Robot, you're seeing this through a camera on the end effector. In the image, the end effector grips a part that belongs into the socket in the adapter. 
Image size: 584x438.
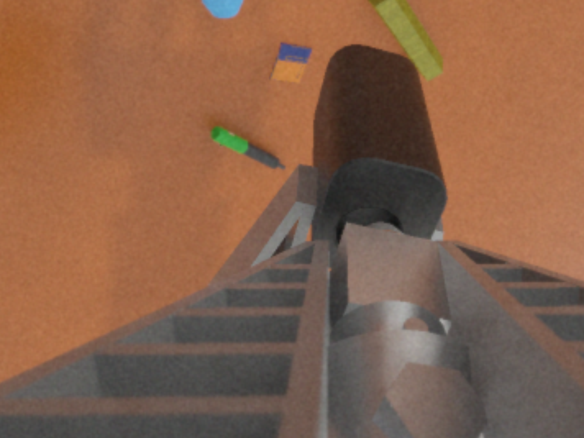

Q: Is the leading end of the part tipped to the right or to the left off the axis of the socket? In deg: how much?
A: 1° right

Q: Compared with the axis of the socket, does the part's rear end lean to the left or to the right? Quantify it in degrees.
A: 1° left

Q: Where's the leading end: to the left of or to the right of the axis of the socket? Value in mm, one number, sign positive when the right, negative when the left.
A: 2

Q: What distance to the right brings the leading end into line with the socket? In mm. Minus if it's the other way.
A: -2
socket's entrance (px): x=368, y=235
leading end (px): x=379, y=239
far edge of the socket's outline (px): x=370, y=260
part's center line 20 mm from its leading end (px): x=385, y=314
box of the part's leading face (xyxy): [357, 222, 401, 256]
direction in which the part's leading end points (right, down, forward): [-0.02, -0.70, 0.71]
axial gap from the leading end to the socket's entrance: 1 mm
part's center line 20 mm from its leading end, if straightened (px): x=386, y=313
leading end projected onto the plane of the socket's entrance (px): x=378, y=236
